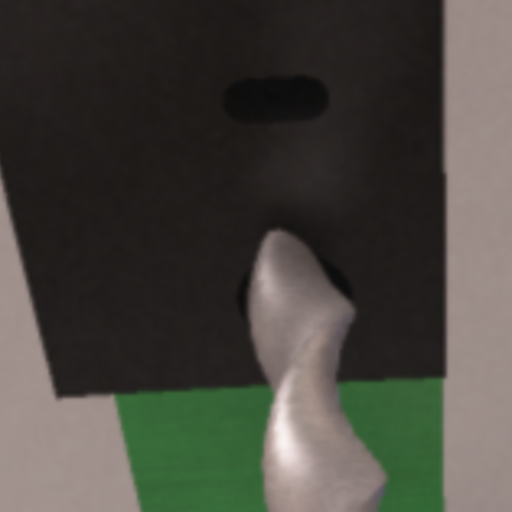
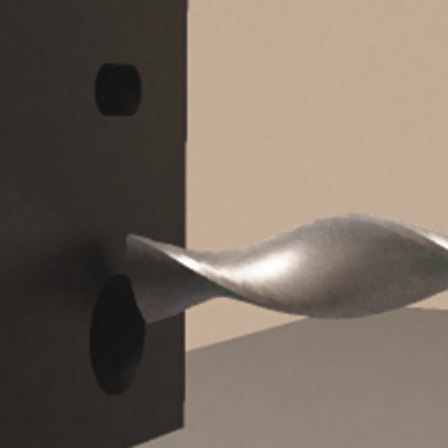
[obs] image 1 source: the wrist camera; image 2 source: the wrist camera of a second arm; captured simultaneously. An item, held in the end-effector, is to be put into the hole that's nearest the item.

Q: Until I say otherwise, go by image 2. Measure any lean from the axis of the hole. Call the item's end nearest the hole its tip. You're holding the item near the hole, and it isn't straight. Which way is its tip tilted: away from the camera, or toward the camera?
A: toward
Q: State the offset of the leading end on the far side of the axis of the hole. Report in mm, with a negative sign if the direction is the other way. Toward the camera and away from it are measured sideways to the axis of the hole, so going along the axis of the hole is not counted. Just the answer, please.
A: 0
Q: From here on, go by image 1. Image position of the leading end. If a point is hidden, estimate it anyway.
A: (295, 267)
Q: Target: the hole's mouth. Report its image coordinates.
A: (294, 299)
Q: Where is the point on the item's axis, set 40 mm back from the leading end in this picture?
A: (323, 469)
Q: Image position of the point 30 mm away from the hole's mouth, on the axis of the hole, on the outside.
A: (289, 463)
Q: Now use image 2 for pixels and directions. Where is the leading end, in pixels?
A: (139, 279)
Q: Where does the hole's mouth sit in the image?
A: (118, 334)
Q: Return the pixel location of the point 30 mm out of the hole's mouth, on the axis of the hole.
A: (348, 351)
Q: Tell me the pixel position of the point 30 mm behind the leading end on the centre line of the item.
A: (379, 264)
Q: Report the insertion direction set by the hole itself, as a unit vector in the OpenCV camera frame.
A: [-0.91, -0.07, 0.41]
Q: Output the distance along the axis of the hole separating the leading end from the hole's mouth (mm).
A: 3 mm
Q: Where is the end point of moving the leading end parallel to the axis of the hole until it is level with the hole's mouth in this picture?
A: (121, 278)
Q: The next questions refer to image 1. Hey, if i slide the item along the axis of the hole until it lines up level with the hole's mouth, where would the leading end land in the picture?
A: (296, 255)
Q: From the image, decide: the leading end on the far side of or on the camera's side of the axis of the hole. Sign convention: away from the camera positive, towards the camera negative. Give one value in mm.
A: -7
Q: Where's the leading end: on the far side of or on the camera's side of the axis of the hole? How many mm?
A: Camera's side, 7 mm
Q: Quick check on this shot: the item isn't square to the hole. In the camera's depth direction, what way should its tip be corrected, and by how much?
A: Toward the camera, 6°
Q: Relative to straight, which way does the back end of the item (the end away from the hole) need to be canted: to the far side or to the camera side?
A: Far side
